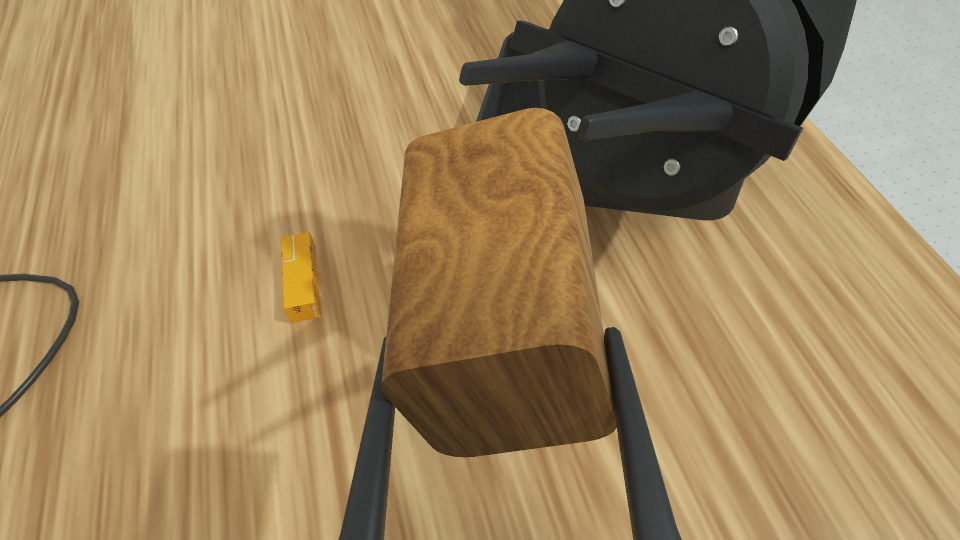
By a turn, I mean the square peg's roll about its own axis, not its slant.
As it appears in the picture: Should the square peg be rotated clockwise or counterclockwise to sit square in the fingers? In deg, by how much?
clockwise, 15 degrees

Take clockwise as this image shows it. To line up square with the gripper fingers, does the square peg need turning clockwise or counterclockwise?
clockwise

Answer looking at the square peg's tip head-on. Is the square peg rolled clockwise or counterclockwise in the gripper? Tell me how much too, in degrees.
clockwise, 15 degrees
